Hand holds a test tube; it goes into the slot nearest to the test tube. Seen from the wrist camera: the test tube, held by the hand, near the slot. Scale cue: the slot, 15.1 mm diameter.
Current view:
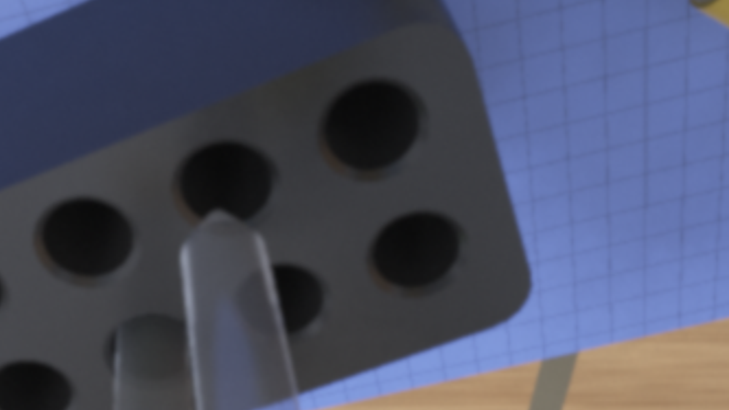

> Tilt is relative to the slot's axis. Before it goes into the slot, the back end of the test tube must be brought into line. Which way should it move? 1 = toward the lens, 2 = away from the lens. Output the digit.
2
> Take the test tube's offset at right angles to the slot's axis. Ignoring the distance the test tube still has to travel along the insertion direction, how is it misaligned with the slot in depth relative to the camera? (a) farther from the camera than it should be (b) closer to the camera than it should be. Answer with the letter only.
a
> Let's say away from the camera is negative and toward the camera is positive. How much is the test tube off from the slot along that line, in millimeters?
-3 mm
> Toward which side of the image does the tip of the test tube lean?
Left
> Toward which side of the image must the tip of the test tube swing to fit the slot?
Right
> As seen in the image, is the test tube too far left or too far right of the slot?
Too far left
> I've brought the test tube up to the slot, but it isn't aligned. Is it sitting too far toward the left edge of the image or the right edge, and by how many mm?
The left edge, 2 mm
